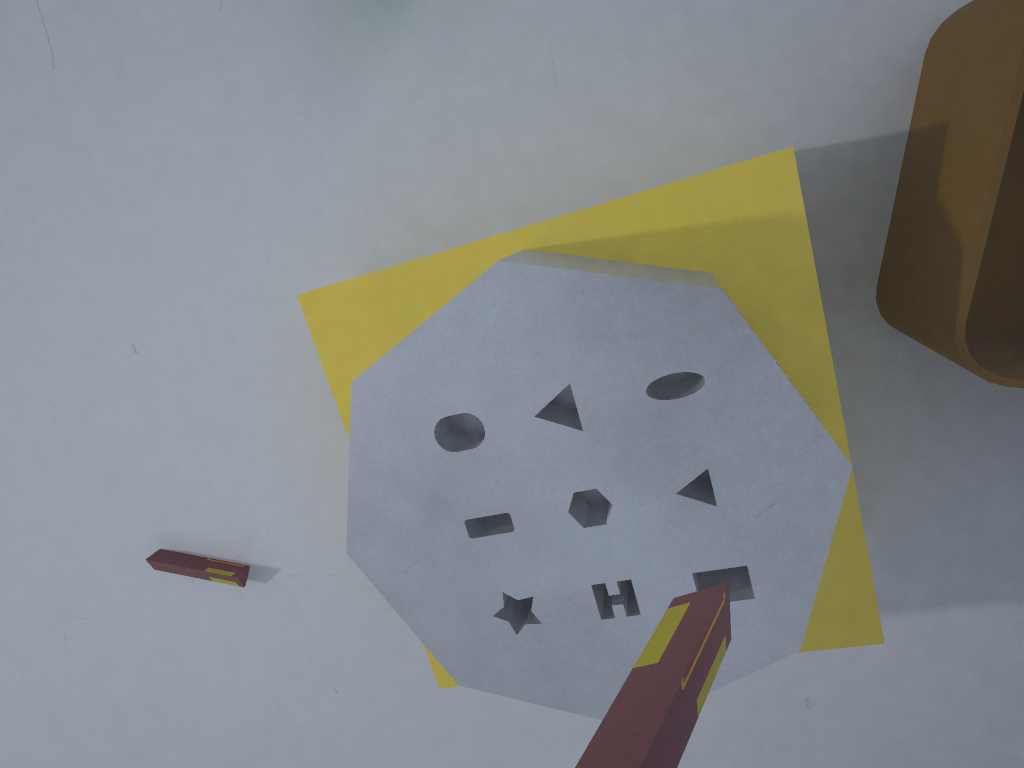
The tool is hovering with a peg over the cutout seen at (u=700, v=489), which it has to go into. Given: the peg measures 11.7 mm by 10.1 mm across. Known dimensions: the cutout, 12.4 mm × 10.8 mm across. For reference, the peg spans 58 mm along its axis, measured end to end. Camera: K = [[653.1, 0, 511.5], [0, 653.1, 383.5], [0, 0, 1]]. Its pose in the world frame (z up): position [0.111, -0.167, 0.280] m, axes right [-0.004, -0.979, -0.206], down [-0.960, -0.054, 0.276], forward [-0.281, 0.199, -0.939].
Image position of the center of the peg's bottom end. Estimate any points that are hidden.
(712, 603)

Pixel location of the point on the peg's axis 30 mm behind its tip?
(651, 726)

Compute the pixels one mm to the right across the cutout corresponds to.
3.5

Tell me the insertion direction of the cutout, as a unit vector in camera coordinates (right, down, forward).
[0.21, -0.28, 0.94]

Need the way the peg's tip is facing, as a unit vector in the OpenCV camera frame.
[0.53, -0.31, 0.79]

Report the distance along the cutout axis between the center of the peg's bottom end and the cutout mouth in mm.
78.1 mm

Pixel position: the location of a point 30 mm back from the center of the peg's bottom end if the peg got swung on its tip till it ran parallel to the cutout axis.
(730, 735)

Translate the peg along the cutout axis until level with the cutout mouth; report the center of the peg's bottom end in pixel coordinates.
(690, 444)

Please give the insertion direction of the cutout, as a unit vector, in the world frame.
[0.00, 0.00, -1.00]

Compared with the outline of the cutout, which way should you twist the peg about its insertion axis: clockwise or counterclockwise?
Twist it counterclockwise.

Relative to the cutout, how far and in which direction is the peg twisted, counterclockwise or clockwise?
It's twisted 10° clockwise.

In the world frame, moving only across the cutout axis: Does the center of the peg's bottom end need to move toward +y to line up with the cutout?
no

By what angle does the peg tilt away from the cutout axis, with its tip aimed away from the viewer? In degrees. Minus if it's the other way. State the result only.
0

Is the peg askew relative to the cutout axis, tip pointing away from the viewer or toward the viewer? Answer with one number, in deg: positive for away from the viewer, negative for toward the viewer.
0

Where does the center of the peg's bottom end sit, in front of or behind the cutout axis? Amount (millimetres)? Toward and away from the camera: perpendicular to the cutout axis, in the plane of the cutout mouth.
in front, 14.5 mm

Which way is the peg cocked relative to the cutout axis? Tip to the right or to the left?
right

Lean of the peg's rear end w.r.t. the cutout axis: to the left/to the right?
left

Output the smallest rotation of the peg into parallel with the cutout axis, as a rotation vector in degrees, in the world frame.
[20, 4, 0]
